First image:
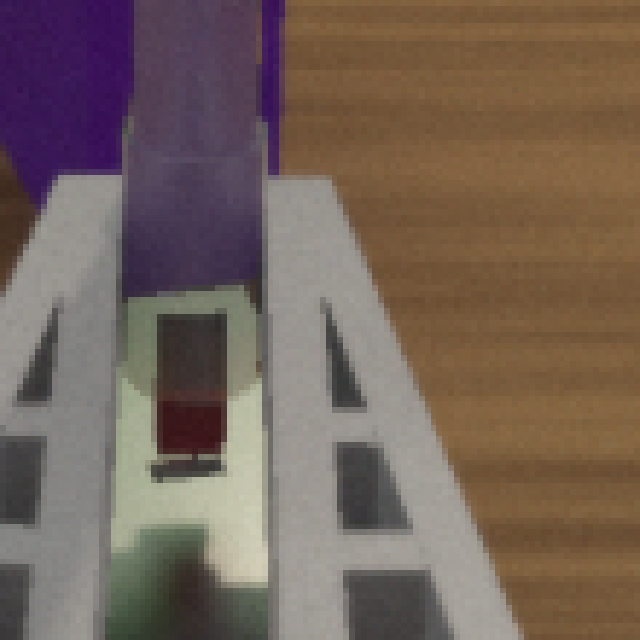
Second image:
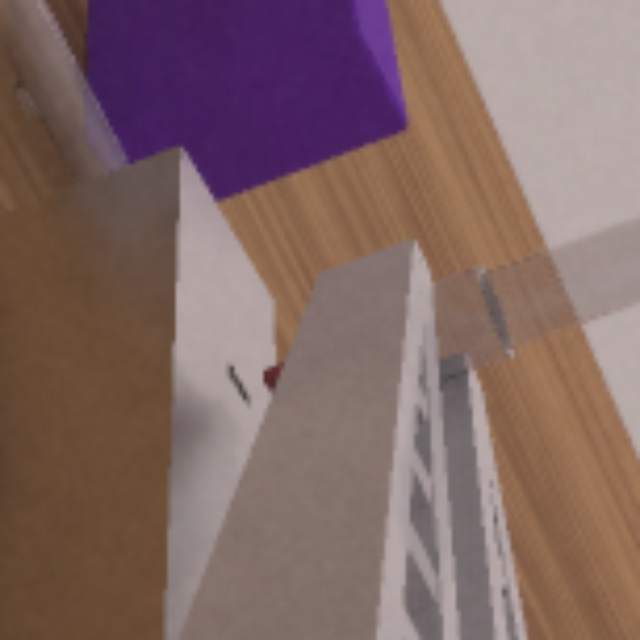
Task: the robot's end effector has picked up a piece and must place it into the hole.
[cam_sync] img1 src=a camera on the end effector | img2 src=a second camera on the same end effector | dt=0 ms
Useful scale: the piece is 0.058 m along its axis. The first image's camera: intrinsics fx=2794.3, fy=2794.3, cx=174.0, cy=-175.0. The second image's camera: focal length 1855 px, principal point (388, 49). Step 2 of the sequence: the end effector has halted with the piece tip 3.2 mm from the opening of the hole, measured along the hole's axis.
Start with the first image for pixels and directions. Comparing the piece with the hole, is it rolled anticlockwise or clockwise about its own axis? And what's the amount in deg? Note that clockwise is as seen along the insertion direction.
Unclear from this view: probably between 22.0° clockwise and 14.0° anticlockwise. A closer look or another angle would help.
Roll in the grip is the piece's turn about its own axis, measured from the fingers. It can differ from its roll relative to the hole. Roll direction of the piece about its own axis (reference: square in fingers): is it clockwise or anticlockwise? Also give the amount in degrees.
Hard to tell from this view: probably between 22.0° clockwise and 14.0° anticlockwise. A closer look or another angle would help.
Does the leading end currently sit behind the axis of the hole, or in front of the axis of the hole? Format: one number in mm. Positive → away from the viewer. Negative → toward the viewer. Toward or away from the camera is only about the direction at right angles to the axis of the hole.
-3
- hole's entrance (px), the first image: (188, 468)
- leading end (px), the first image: (189, 449)
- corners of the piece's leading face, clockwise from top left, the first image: (154, 444), (221, 440), (225, 454), (157, 457)
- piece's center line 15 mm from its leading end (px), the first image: (193, 213)
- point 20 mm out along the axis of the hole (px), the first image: (193, 159)
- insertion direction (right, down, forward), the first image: [-0.01, 0.93, 0.36]
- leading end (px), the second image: (272, 391)
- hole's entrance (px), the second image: (239, 385)
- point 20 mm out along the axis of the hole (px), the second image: (457, 306)
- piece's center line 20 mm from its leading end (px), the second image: (495, 311)
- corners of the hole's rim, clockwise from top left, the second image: (229, 362), (249, 394), (250, 408), (229, 375)
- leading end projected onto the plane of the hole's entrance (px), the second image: (237, 404)
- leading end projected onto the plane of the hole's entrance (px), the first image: (189, 497)
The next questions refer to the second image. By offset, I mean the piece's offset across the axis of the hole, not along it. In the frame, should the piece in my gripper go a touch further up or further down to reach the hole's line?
up
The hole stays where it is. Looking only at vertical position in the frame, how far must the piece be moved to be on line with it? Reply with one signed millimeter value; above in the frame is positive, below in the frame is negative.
+1 mm
